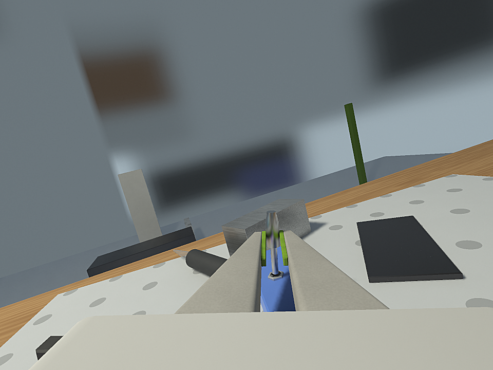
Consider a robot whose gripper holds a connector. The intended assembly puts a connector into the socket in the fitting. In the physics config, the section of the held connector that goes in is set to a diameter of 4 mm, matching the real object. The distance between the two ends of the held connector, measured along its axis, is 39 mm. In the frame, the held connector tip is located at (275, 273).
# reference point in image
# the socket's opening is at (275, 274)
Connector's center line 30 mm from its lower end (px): (272, 226)
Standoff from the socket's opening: 1.7 mm
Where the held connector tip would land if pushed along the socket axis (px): (276, 276)

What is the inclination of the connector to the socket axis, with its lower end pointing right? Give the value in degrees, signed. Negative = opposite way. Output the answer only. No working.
-10

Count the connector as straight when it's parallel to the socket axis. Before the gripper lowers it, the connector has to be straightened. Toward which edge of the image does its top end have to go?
Left

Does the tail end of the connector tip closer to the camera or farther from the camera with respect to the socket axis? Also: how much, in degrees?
Closer, 1 degree

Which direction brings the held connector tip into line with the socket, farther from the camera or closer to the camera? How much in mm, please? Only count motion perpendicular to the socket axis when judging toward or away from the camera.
Farther, 2.5 mm
